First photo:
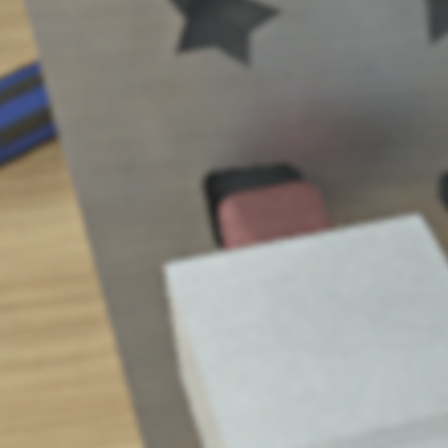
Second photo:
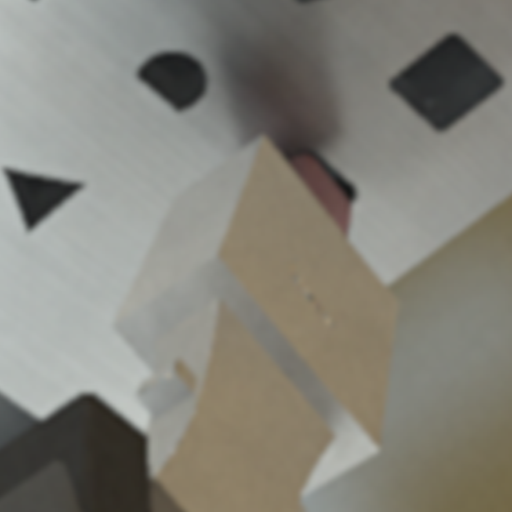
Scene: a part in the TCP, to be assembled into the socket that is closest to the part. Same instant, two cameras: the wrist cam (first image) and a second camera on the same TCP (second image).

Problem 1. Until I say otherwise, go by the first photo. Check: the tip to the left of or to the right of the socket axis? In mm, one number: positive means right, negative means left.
+1.3

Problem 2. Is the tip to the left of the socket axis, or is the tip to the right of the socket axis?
Right

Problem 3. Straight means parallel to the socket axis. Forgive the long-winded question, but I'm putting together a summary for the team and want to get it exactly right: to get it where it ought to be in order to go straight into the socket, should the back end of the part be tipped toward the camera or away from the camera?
Away

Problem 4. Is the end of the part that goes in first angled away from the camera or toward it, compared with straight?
away

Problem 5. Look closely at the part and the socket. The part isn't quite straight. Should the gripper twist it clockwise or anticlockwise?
anticlockwise

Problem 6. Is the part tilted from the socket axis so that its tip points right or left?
Left
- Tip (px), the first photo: [271, 228]
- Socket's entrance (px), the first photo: [257, 208]
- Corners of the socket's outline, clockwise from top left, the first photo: [198, 170], [300, 161], [315, 245], [216, 254]
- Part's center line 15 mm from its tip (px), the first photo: [316, 328]
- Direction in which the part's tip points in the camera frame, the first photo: [-0.37, -0.48, 0.79]
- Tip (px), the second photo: [300, 202]
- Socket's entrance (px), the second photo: [304, 195]
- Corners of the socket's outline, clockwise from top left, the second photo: [243, 195], [307, 144], [365, 194], [301, 243]
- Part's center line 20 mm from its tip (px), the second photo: [271, 299]
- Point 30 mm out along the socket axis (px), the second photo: [341, 416]
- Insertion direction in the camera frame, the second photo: [-0.06, -0.56, 0.82]
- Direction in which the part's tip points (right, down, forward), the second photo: [0.15, -0.37, 0.92]
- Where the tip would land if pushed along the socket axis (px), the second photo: [297, 185]
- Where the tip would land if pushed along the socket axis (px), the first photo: [274, 210]

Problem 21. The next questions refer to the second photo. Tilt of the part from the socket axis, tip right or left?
Right

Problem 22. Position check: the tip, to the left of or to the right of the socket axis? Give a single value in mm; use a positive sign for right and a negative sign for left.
-0.5
